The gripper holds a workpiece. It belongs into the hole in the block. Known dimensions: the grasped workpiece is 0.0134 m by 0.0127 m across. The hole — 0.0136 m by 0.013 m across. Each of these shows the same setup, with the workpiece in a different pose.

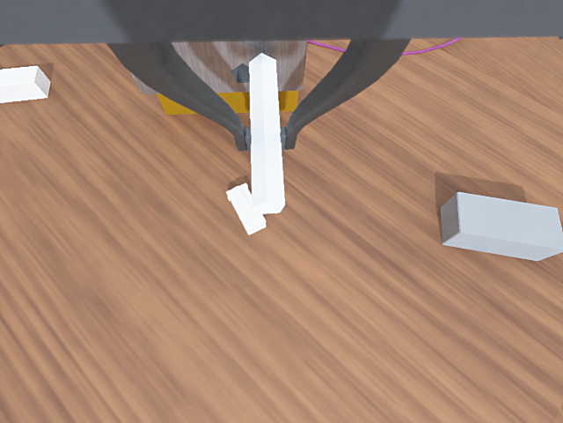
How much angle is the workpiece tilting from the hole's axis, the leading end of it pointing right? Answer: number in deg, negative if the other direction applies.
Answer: 0

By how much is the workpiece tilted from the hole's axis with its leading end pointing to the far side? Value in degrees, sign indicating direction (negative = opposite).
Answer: -3

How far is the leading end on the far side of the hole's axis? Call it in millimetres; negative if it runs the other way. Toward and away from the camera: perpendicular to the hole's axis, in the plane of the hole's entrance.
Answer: -12.3

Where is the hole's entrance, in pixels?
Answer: (243, 74)

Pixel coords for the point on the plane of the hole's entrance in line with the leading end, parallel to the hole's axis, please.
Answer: (262, 55)

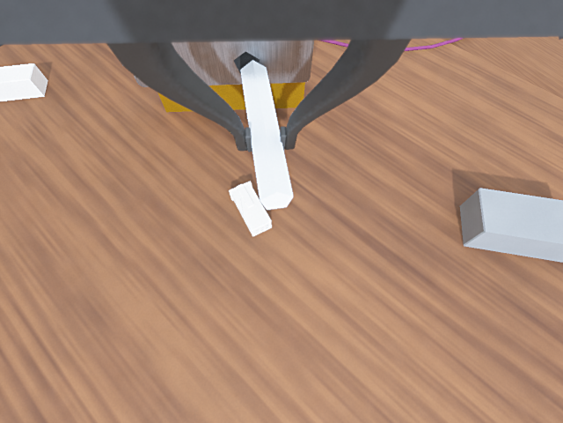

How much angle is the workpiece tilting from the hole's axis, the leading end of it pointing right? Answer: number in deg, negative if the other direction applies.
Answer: -6

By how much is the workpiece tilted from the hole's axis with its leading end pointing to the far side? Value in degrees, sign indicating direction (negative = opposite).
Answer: 2

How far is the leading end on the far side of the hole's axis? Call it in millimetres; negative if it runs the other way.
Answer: 3.0

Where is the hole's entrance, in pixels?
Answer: (247, 63)

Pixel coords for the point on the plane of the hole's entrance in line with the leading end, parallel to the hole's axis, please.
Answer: (253, 69)

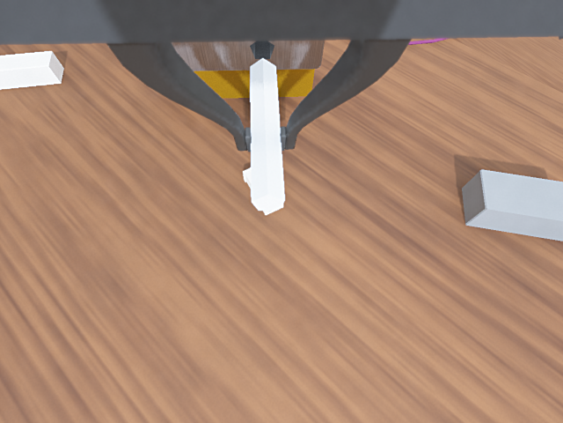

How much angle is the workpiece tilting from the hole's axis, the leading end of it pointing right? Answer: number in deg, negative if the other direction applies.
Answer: 0

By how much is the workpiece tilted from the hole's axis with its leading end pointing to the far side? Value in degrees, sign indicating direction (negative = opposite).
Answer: 0

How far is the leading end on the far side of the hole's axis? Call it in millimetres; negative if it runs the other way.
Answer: 0.0

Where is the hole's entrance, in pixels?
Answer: (262, 49)

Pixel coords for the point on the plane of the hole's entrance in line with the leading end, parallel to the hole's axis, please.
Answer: (262, 49)

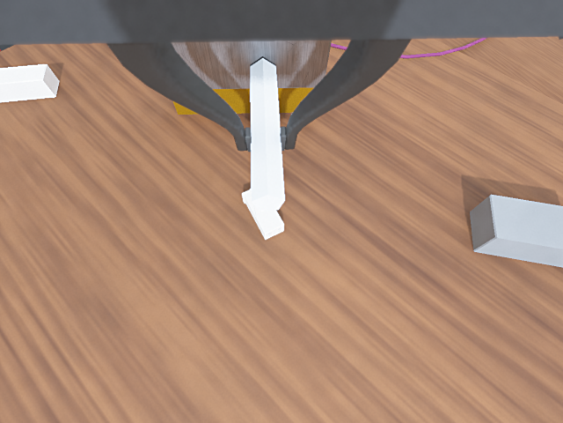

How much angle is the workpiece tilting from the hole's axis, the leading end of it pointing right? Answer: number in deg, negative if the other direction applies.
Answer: 0

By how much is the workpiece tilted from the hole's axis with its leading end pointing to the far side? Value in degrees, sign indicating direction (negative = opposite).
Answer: 0

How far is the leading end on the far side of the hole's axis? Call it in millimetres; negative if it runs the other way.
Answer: 0.0

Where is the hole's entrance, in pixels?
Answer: (263, 68)

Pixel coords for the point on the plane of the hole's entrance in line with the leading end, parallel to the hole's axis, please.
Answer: (263, 68)

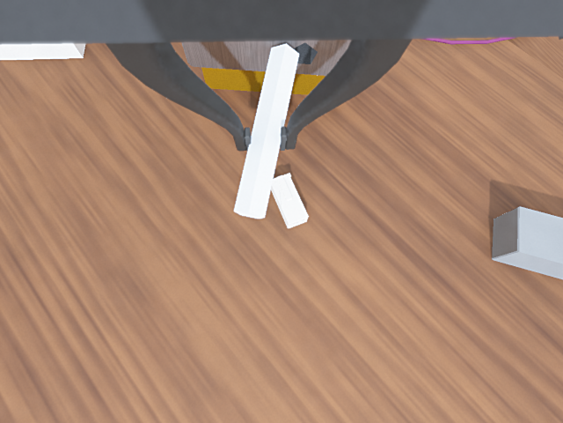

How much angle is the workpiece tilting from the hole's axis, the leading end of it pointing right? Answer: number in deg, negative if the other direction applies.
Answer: 9

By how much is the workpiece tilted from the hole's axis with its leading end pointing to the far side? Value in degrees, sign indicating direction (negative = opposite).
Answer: -10

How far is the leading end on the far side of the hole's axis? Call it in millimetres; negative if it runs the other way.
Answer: -5.2

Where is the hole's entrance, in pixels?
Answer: (303, 54)

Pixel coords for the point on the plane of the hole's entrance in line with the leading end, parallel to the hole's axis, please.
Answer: (285, 45)

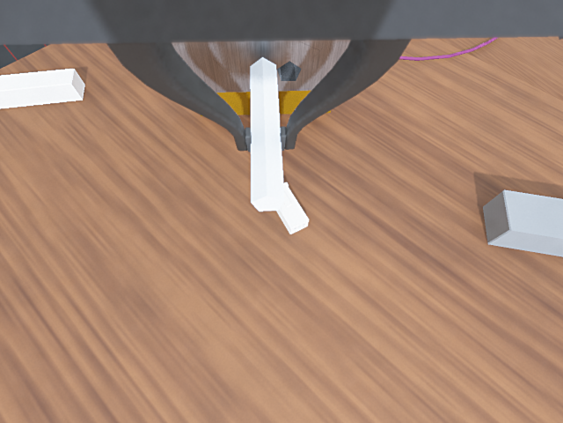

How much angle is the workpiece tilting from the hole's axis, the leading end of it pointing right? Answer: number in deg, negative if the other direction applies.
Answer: 0

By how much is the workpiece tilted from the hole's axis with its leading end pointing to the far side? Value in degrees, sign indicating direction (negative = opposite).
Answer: -1

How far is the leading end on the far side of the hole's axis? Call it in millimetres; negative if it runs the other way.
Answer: -8.5

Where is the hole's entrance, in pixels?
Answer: (289, 72)

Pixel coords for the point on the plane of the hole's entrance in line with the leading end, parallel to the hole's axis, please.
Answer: (263, 60)

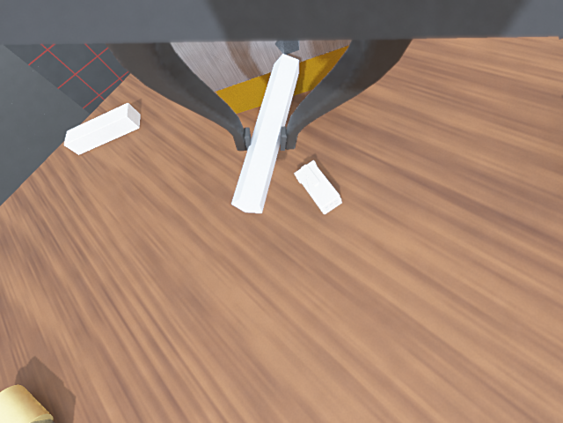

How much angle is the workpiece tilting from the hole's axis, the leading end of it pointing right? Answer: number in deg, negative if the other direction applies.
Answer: 16

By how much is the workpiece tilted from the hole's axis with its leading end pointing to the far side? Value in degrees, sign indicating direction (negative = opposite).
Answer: -4

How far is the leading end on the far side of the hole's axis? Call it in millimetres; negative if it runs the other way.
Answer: 3.2

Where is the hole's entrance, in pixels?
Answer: (288, 43)

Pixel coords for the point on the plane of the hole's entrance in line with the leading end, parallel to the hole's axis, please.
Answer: (286, 49)

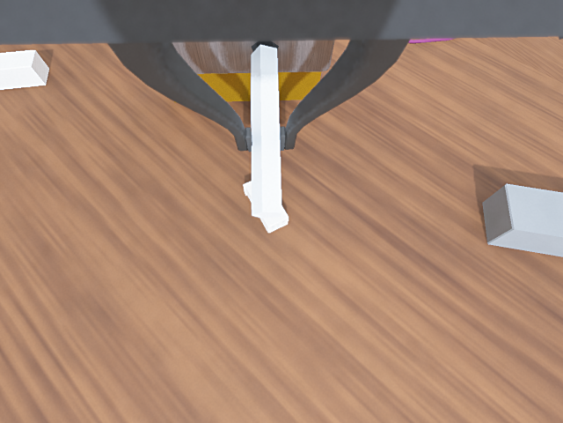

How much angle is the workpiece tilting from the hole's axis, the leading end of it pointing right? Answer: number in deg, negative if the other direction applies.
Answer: 1

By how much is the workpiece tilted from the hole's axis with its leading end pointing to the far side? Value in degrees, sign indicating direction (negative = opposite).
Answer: -14

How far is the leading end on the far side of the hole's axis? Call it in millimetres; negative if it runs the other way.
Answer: 0.0

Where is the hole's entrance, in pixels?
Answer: (265, 50)

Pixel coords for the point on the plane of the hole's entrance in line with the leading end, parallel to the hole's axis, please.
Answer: (265, 50)
